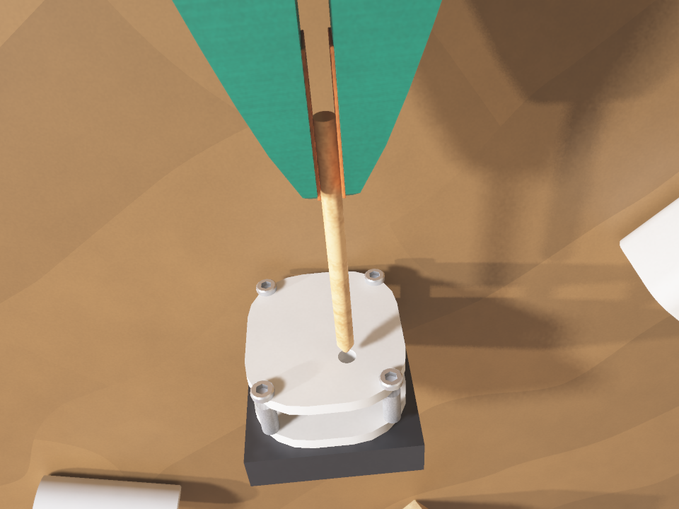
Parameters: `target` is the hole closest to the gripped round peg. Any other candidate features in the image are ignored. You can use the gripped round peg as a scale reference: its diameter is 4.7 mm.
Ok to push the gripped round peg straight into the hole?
Yes. It's lined up and straight, so push it straight in.
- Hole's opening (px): (347, 356)
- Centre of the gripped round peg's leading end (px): (346, 349)
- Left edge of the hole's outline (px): (338, 357)
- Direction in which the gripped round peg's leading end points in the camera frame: [0.07, 0.77, 0.64]
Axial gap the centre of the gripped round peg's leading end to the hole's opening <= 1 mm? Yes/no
No
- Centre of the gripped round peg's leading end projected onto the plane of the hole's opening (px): (346, 356)
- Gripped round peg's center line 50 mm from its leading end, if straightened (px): (331, 200)
